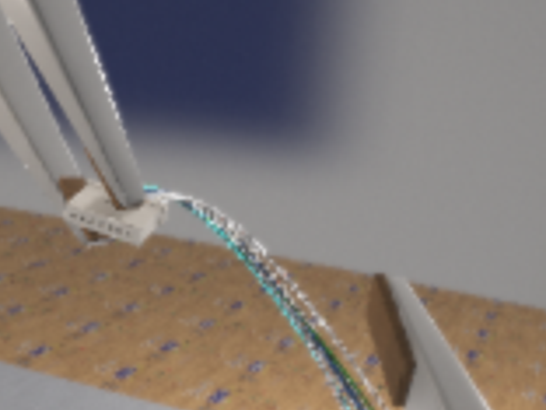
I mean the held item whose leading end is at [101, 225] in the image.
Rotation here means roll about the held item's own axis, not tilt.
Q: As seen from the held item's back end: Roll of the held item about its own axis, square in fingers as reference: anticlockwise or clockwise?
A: Clockwise
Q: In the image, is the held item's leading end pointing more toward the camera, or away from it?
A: Toward
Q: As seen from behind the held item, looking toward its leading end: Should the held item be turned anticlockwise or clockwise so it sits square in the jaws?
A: Anticlockwise
